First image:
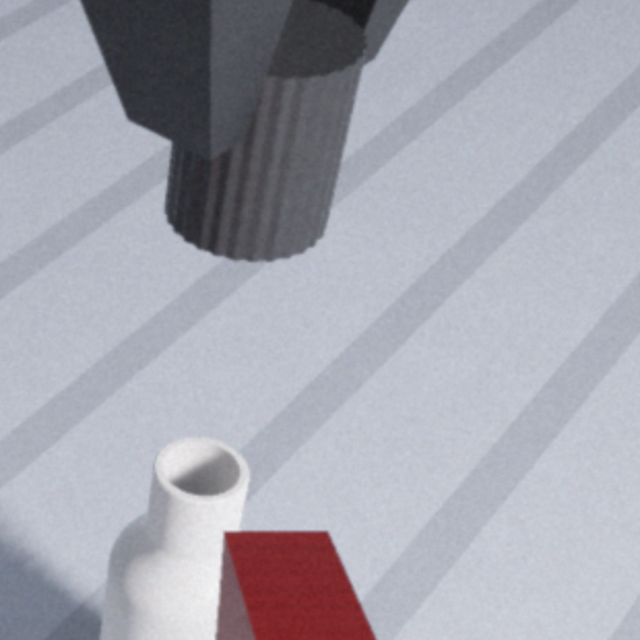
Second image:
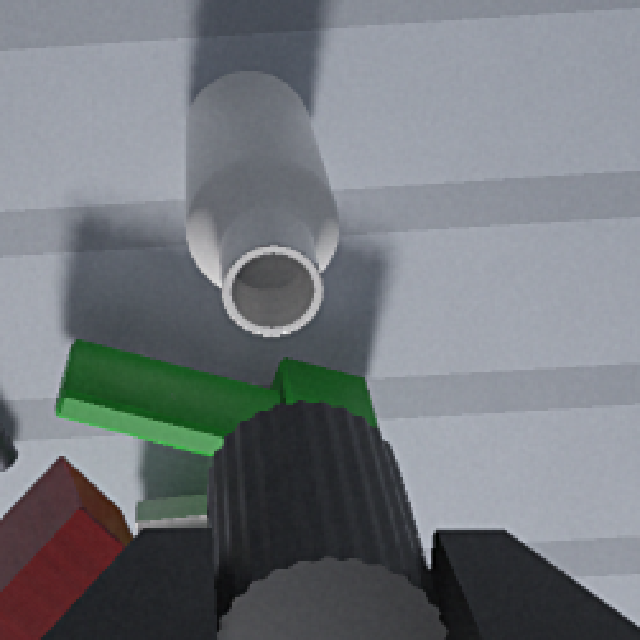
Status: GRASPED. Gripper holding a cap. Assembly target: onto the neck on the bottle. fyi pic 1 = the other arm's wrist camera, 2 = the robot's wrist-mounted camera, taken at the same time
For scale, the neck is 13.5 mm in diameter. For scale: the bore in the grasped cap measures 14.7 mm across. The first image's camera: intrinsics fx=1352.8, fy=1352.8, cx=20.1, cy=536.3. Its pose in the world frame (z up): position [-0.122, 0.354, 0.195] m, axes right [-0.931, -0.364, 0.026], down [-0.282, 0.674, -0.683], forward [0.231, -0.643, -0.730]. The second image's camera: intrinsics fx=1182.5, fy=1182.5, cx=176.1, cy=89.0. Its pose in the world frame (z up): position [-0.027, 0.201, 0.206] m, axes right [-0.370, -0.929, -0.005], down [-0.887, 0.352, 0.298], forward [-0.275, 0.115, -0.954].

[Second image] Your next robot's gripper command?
It's lined up and straight, so guide it straight on.

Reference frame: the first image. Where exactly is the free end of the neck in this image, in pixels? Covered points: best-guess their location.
(201, 468)

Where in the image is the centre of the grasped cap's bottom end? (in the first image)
(245, 214)

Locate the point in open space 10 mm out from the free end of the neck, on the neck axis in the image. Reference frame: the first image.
(210, 415)

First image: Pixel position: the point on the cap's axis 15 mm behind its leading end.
(265, 97)

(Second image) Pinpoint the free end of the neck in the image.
(272, 291)

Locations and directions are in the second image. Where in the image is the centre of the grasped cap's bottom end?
(303, 485)

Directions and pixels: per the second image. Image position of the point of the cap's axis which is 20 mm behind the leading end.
(326, 635)

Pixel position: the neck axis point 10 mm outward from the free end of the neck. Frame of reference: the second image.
(278, 328)

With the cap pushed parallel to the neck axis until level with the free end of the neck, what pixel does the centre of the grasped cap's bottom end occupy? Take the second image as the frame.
(272, 291)

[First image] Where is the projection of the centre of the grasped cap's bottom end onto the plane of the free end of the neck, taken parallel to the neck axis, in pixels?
(201, 468)
